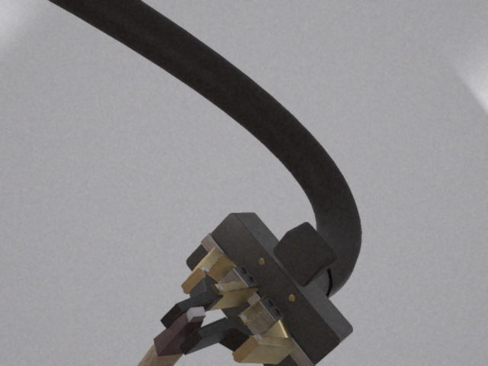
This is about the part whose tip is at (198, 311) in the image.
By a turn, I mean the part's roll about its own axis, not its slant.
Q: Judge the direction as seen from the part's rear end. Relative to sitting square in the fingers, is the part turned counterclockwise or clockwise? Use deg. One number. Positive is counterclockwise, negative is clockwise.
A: +21.9
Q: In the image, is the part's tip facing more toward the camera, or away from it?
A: Toward
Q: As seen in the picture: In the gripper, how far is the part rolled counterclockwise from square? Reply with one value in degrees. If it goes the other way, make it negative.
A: -21.9
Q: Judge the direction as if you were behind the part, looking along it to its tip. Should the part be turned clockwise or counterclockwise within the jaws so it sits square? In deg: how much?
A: 21.9° clockwise
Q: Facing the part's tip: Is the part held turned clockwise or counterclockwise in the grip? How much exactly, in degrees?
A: 21.9° clockwise
